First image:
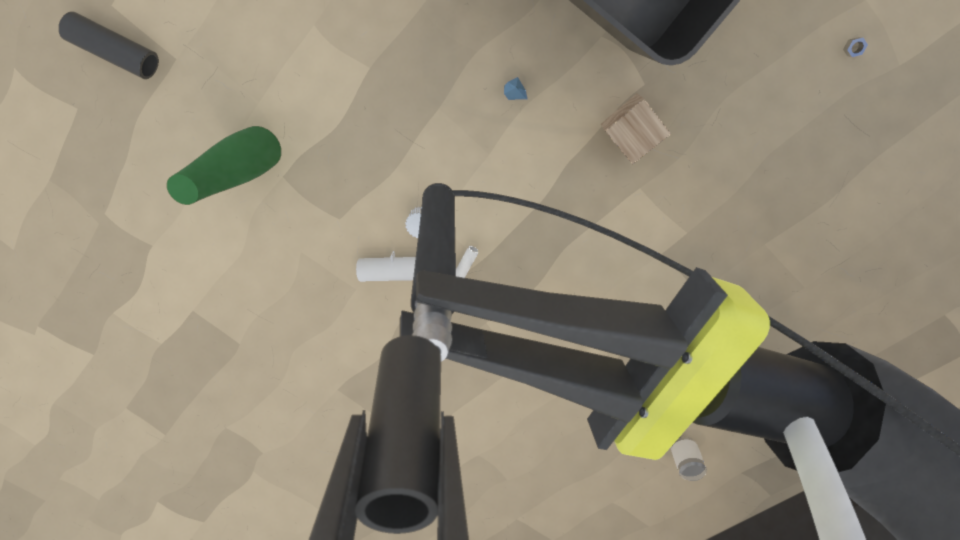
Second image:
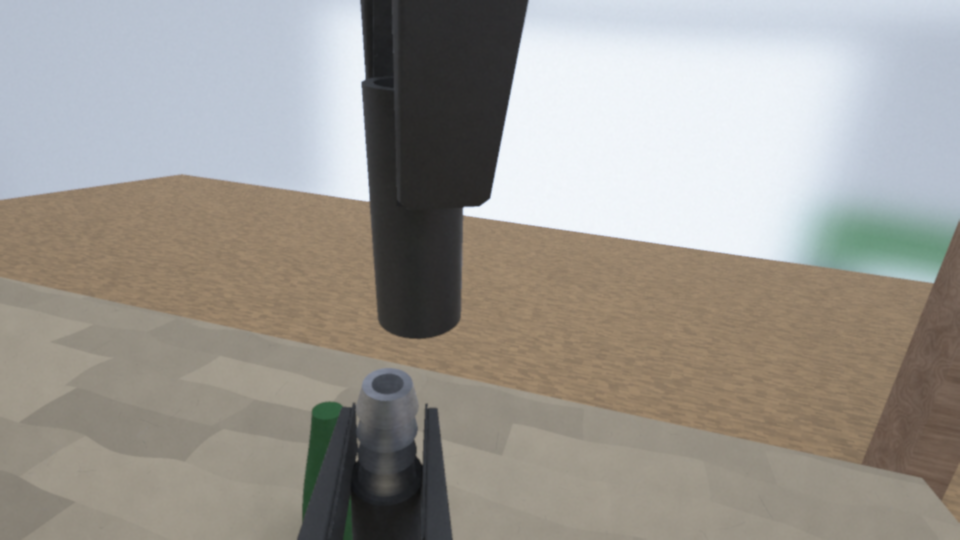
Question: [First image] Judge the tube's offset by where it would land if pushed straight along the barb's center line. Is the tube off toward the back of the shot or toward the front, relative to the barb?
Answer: Toward the front

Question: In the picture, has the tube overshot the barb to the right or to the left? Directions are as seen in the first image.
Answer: It has overshot to the left.

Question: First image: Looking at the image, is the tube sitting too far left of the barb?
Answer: Yes

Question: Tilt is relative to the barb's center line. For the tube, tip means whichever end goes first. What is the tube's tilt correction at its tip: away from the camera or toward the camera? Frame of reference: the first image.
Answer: The tip needs 3° away from the camera.
